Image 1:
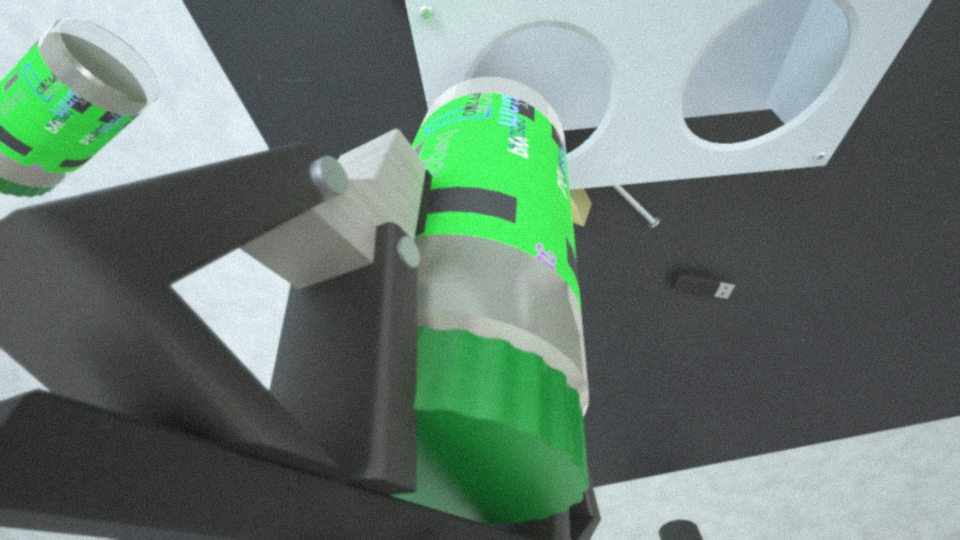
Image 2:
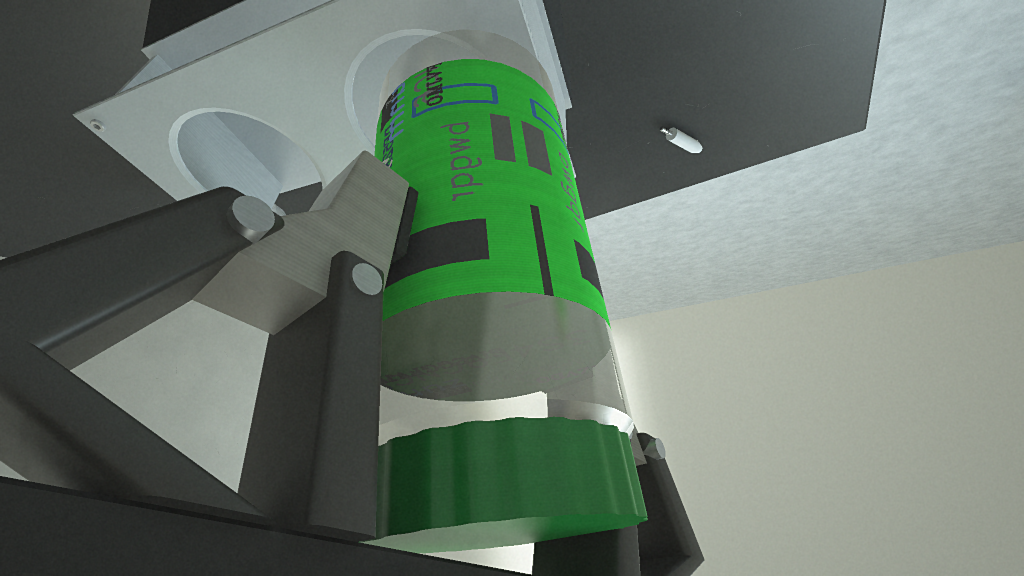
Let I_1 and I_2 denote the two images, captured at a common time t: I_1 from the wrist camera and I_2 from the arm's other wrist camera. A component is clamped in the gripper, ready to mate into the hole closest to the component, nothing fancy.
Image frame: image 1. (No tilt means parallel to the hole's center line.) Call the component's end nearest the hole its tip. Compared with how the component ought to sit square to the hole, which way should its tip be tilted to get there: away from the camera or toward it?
Toward it
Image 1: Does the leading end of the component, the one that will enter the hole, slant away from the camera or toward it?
away
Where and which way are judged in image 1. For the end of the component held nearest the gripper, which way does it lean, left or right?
left
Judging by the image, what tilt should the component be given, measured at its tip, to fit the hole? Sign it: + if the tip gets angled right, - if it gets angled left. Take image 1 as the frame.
-6°
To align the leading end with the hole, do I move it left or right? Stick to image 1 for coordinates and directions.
right
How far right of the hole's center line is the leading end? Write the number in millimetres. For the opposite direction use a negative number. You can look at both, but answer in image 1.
-18
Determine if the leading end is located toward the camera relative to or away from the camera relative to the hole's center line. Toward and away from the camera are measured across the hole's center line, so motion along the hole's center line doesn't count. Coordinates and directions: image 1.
away
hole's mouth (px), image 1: (538,106)
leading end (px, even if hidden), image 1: (491,148)
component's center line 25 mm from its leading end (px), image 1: (485,189)
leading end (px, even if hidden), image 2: (468,112)
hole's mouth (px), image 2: (430,117)
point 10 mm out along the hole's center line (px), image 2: (426,136)
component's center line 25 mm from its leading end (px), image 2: (473,174)
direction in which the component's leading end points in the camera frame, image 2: [-0.09, -0.84, 0.54]
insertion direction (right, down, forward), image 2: [0.05, -0.80, 0.60]
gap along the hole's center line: 14 mm
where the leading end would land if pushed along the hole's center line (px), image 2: (473,85)
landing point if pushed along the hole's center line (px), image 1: (490,126)
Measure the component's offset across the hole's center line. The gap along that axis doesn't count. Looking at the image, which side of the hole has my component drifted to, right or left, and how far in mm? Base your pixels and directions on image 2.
Right, 10 mm
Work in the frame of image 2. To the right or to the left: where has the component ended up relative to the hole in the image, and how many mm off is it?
To the right, 10 mm
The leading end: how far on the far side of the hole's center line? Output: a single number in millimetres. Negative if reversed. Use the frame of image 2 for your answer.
-15
